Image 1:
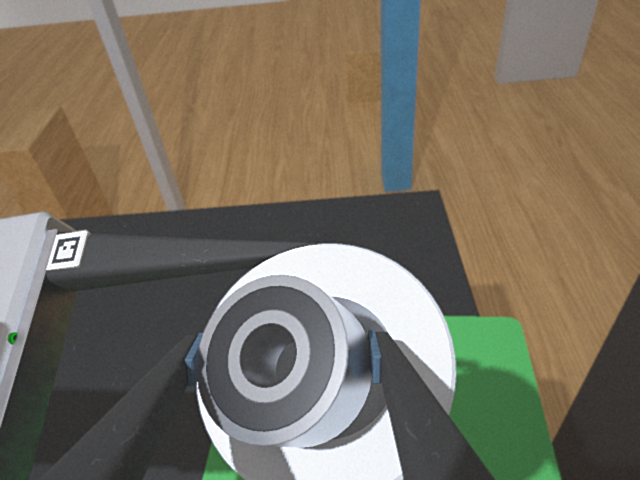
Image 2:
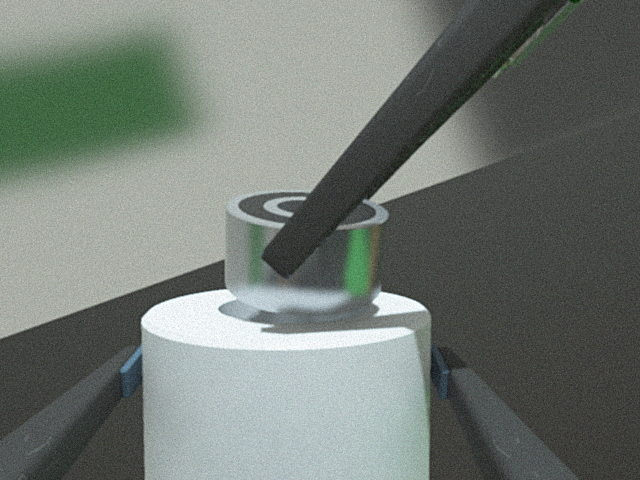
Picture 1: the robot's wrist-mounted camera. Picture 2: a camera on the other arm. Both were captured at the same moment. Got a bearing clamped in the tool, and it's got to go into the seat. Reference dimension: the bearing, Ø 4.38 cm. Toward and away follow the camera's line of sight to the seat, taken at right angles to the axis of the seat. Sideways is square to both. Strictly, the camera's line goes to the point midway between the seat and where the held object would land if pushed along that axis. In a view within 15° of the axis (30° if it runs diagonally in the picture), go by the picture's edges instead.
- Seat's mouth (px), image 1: [324, 363]
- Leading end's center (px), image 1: [301, 367]
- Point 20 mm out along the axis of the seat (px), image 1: [315, 346]
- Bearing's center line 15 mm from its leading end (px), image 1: [279, 359]
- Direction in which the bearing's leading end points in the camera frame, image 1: [0.37, 0.37, 0.85]
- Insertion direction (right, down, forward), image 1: [0.13, 0.46, 0.88]
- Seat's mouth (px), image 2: [294, 306]
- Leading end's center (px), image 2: [303, 281]
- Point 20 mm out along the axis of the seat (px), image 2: [293, 238]
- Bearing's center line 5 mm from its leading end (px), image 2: [304, 264]
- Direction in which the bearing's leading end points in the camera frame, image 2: [-0.06, 0.95, 0.30]
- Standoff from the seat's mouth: 8.3 mm
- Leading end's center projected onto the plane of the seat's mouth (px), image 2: [303, 310]
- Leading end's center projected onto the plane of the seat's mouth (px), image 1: [305, 373]
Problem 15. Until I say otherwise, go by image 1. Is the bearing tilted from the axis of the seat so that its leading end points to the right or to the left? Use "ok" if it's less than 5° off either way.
Right
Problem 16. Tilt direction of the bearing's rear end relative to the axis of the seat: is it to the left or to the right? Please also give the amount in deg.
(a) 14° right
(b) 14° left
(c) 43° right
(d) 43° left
b
